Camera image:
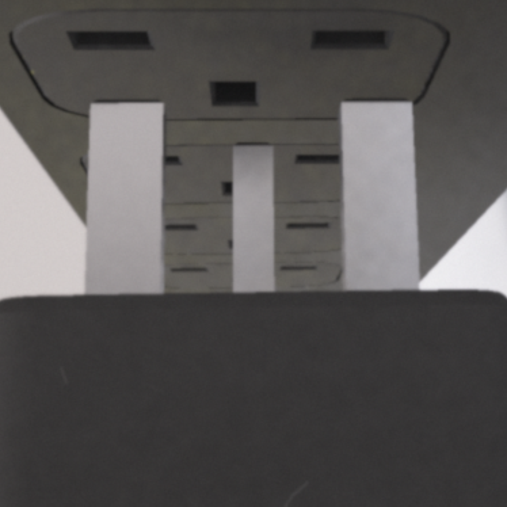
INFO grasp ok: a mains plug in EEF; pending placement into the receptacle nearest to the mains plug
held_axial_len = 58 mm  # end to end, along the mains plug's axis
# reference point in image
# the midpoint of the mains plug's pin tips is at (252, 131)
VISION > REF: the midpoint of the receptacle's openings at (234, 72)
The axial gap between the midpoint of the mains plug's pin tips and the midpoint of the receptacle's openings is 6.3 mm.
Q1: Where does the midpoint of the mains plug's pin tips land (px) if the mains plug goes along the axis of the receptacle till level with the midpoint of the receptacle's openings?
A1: (252, 70)
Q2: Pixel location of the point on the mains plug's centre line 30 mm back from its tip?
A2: (254, 450)
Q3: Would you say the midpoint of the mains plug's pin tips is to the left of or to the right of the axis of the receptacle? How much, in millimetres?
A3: Right, 1.8 mm
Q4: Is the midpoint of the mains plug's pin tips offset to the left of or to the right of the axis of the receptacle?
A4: Right
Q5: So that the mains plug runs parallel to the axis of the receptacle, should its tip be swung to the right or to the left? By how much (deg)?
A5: Left, 0.1 degrees
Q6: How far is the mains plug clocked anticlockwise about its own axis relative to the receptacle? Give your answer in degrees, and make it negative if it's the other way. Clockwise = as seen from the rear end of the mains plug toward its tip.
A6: 0.0
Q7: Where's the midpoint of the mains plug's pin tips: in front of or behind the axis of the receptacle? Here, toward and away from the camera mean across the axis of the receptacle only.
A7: In front
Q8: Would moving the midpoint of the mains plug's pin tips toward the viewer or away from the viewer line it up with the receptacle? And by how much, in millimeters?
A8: Away, 0.8 mm
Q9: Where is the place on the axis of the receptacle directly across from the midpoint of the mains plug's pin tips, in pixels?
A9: (234, 133)
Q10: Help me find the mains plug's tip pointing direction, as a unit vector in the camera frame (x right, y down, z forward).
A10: [-0.02, -0.96, 0.27]
